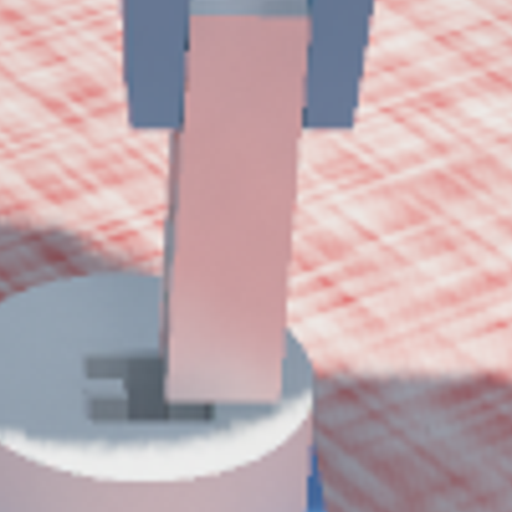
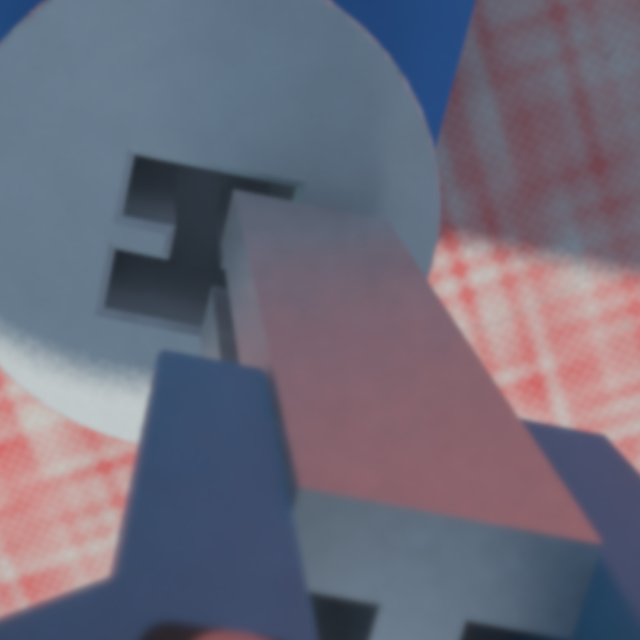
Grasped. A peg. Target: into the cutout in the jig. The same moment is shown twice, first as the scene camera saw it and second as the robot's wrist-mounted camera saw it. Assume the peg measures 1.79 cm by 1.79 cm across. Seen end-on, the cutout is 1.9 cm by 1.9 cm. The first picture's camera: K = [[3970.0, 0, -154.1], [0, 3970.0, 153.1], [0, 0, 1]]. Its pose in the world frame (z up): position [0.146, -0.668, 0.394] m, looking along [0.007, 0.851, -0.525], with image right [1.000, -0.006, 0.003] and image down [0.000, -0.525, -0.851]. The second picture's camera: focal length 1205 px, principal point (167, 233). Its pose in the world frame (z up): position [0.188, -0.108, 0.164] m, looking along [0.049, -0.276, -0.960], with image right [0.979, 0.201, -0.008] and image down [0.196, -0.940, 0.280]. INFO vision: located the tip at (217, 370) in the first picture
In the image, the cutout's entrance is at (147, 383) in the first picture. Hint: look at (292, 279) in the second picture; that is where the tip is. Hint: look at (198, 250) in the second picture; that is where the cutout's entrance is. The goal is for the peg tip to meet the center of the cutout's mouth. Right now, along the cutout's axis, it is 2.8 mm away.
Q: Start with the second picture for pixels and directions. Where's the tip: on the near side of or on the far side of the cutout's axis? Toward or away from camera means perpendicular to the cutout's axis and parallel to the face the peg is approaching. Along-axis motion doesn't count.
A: Far side
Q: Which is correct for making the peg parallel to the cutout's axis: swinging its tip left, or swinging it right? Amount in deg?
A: Right, 1°
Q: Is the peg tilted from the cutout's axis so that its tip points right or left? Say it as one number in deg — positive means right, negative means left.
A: -1
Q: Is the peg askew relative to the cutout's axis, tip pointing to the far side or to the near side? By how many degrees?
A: 0°
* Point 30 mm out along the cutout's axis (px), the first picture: (155, 225)
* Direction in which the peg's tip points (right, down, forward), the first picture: [-0.01, 0.85, 0.52]
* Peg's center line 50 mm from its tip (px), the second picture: (360, 489)
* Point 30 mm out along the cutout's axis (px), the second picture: (203, 346)
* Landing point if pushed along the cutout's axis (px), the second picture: (290, 271)
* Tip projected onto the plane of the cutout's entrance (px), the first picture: (216, 385)
